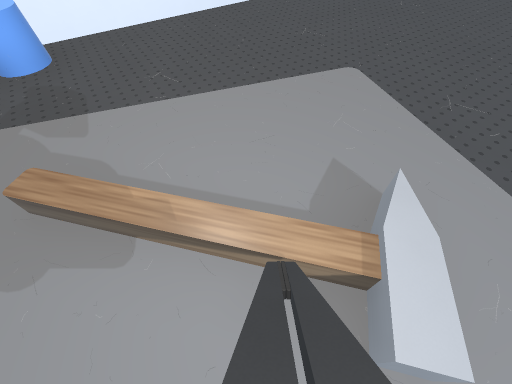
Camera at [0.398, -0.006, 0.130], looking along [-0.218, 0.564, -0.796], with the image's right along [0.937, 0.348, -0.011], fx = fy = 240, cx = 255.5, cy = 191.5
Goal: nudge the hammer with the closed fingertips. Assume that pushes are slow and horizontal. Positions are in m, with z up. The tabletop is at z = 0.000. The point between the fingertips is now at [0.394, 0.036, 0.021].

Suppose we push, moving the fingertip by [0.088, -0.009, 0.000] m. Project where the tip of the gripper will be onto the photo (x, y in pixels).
[507, 370]

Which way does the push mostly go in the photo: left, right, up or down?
right

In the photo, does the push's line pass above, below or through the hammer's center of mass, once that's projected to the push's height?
Below it

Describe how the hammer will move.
It slides, and turns counterclockwise by about 40° (seen from above).

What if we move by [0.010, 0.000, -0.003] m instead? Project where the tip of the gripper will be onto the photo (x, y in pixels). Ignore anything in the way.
[300, 274]

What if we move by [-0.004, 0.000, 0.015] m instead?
[272, 248]
